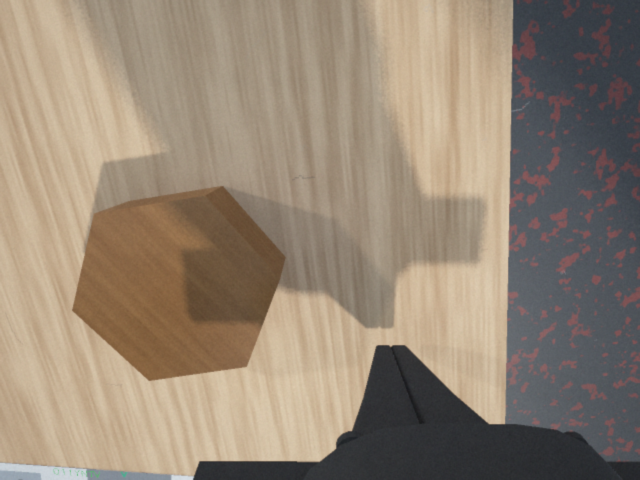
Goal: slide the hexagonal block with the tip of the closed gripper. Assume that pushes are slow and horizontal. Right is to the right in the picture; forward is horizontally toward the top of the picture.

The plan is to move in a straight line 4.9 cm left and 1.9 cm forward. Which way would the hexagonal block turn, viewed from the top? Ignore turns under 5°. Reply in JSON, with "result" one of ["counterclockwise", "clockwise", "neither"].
{"result": "neither"}

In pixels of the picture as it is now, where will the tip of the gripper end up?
[225, 293]

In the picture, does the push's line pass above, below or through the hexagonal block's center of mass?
Through it

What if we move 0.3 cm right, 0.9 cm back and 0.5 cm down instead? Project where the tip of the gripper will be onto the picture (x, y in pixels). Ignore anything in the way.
[395, 365]
